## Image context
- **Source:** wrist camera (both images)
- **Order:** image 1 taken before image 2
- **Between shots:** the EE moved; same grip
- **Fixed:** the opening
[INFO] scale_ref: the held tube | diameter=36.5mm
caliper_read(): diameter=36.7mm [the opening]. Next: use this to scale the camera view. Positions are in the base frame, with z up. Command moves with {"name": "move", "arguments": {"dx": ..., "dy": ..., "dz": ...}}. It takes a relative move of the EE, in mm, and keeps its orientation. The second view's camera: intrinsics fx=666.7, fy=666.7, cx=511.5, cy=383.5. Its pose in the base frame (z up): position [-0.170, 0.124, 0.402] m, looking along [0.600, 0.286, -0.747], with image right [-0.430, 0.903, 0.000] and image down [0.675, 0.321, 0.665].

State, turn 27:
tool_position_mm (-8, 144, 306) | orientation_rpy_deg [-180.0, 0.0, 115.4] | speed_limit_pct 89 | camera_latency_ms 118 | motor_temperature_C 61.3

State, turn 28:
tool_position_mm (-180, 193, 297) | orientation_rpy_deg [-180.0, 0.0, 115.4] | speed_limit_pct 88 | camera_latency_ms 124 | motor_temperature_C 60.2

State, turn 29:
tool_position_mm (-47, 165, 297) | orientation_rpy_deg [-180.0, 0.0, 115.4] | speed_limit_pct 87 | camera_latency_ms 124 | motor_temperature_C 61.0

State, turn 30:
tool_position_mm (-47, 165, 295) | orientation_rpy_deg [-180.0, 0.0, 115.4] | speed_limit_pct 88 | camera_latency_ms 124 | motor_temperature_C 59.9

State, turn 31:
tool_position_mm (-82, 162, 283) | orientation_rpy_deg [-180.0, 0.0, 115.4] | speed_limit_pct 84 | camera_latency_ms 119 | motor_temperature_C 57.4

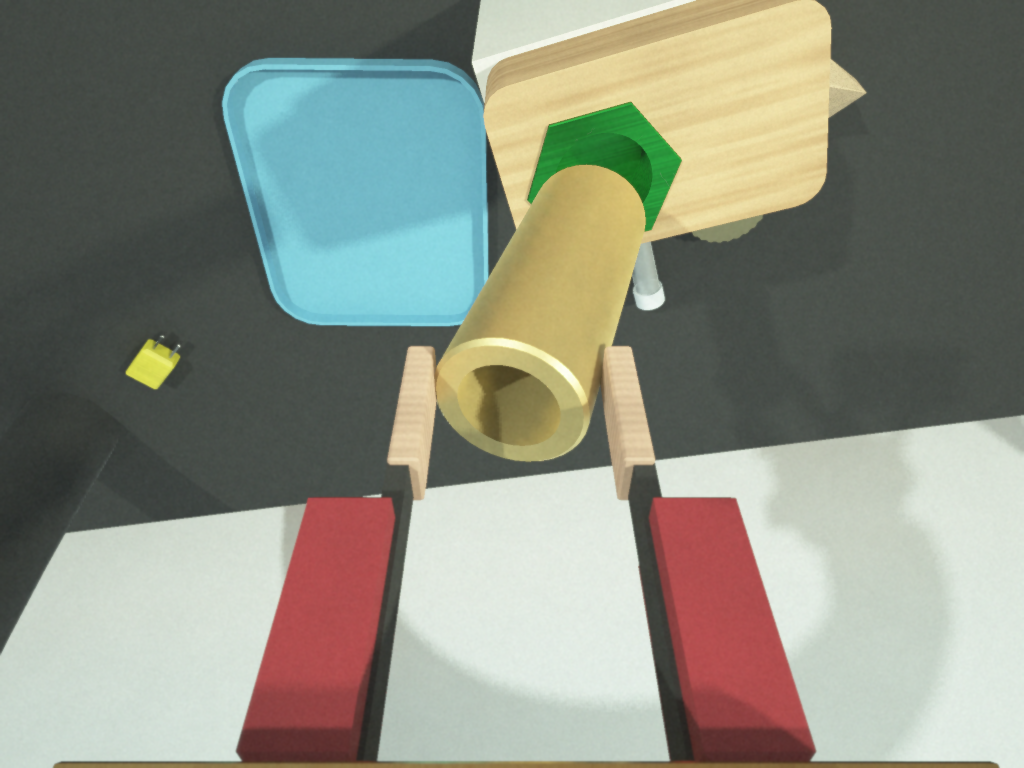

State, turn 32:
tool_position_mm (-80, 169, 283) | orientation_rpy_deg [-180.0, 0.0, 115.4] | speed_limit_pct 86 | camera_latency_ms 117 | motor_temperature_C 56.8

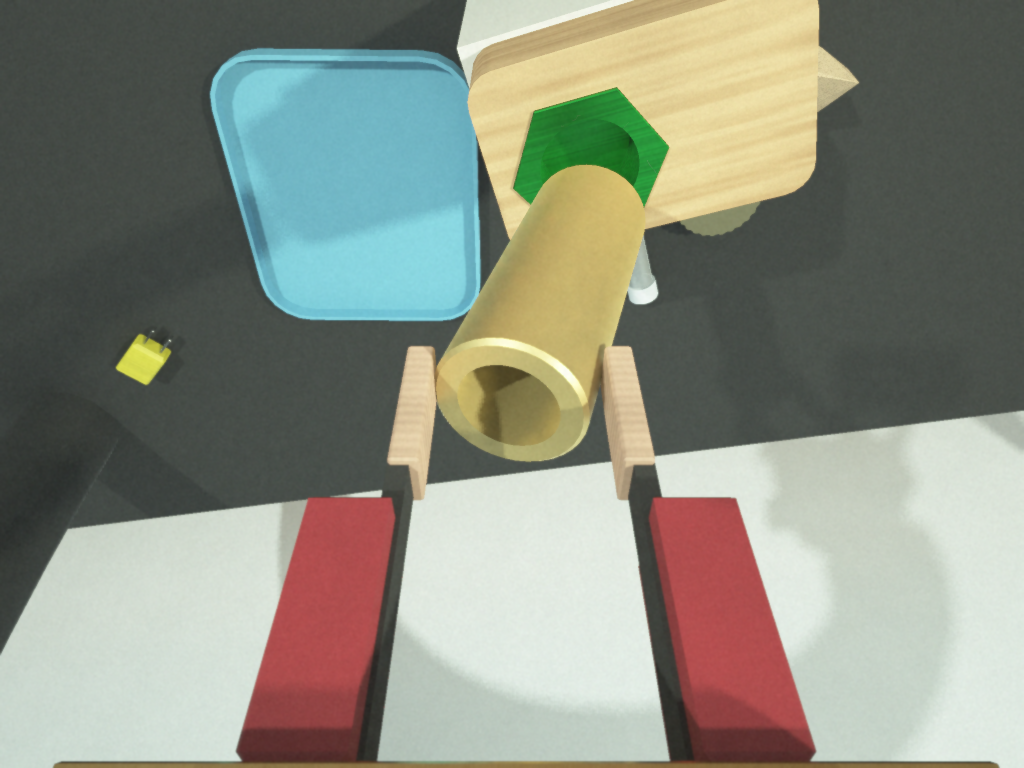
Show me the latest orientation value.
[-180.0, 0.0, 115.4]
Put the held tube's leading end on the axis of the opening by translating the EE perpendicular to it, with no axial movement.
{"name": "move", "arguments": {"dx": 0, "dy": 5, "dz": 0}}
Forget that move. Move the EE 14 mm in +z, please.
{"name": "move", "arguments": {"dx": 0, "dy": 0, "dz": 14}}
